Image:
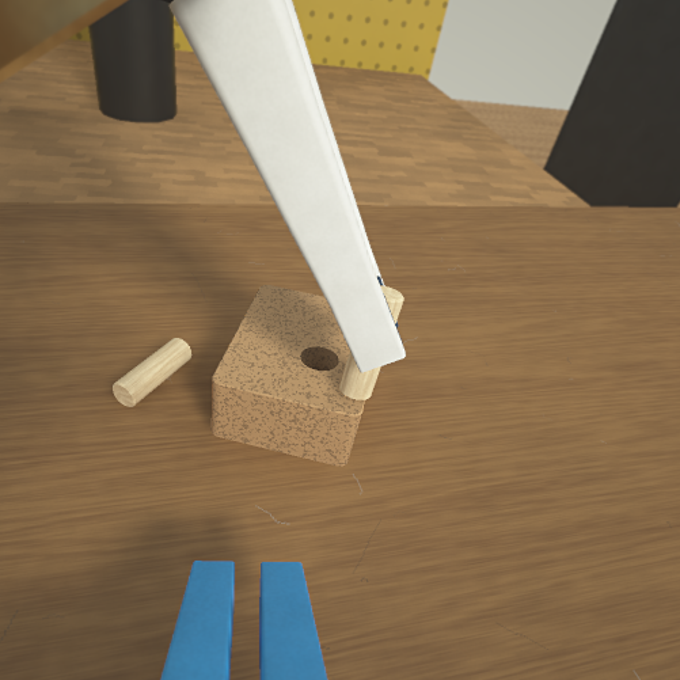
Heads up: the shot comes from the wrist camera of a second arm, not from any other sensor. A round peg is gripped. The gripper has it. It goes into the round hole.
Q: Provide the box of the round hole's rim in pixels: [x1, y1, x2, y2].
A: [300, 346, 338, 370]
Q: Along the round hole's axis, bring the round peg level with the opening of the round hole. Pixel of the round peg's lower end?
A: [354, 394]
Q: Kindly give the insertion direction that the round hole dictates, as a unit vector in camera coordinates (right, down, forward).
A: [-0.10, 0.72, 0.69]
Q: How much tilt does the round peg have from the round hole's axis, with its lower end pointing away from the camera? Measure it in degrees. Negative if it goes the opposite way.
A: -8.6
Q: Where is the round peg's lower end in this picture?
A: [354, 392]
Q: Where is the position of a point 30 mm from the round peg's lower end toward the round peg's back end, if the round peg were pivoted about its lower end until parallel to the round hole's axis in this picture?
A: [377, 308]
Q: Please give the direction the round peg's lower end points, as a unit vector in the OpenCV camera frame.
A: [-0.18, 0.80, 0.58]
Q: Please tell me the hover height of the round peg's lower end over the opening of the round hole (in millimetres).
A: 1 mm
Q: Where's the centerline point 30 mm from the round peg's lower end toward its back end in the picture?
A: [383, 302]
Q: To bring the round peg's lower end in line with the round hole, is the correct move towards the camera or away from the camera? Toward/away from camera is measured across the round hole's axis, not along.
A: Away
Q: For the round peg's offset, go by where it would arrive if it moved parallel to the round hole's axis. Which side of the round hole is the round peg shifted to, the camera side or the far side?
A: The camera side, 14 mm.
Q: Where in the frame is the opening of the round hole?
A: [319, 358]
